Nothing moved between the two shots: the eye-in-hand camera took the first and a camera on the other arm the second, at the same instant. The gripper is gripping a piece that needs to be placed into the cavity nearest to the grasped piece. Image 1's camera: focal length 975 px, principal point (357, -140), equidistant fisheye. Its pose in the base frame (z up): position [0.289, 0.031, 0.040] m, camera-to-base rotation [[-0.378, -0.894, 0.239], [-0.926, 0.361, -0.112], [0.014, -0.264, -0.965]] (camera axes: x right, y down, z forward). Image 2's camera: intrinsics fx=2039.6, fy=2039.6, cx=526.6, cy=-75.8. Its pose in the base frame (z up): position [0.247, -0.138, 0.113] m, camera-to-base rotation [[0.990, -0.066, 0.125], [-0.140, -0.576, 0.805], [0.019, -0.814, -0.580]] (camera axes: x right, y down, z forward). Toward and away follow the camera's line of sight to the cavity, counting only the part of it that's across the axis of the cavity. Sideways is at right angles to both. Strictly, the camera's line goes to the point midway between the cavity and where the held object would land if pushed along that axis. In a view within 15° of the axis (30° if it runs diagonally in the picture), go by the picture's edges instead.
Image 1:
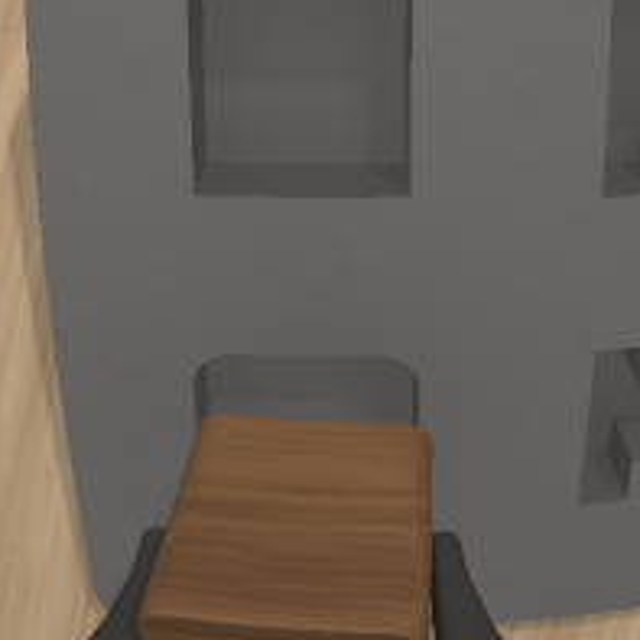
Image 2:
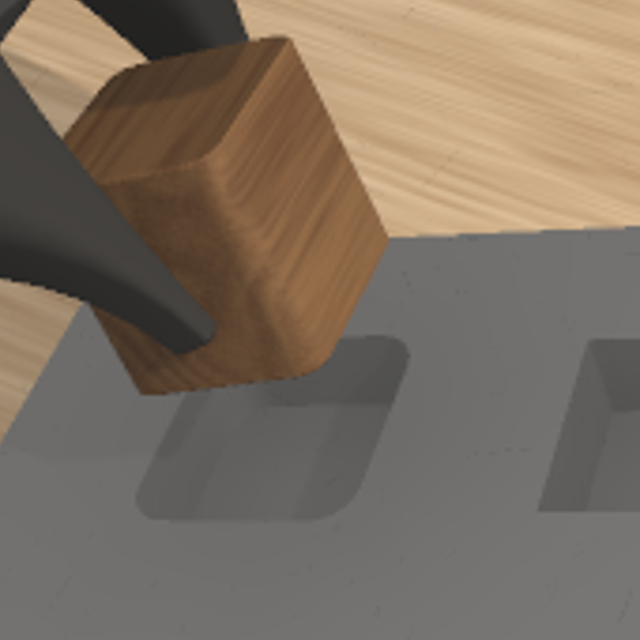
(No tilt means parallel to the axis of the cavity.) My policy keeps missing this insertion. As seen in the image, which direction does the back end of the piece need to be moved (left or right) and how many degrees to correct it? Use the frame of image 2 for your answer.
Right, 3 degrees

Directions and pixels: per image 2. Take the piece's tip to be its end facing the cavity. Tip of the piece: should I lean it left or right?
Left.

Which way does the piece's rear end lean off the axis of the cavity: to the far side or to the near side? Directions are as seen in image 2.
Far side
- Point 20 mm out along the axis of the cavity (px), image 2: (225, 320)

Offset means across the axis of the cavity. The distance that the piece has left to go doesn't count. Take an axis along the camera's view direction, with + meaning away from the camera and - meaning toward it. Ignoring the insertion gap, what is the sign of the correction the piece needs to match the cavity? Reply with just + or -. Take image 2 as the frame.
+
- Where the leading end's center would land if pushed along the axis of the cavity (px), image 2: (322, 435)
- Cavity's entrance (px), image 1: (307, 445)
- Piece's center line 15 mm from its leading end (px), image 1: (304, 580)
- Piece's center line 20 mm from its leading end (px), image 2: (202, 192)
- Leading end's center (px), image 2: (266, 314)
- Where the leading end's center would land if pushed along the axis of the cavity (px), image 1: (320, 404)
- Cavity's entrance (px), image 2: (274, 424)
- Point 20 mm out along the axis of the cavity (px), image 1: (303, 526)
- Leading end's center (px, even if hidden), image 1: (317, 495)
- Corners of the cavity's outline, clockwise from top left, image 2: (211, 340), (419, 334), (347, 521), (121, 520)

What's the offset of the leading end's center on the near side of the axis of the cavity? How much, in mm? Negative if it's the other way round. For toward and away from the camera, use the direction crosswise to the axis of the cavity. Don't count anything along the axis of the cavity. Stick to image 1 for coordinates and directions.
8

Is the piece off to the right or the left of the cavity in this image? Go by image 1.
The right
